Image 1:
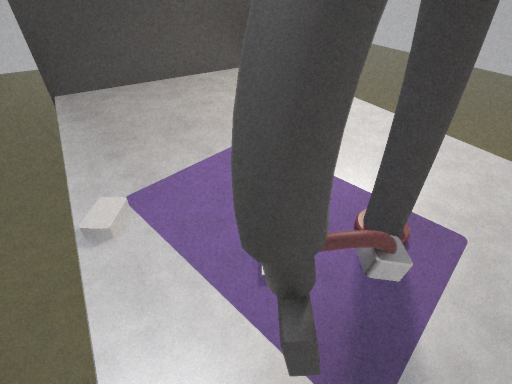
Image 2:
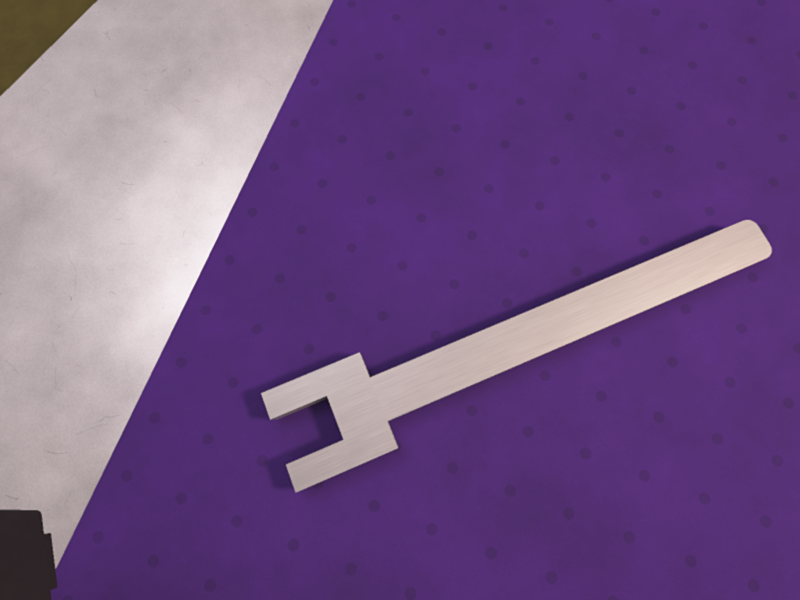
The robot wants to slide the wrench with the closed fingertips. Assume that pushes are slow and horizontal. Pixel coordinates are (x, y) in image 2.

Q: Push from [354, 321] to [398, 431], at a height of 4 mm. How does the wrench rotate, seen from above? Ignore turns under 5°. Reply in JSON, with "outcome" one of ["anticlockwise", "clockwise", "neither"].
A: {"outcome": "anticlockwise"}
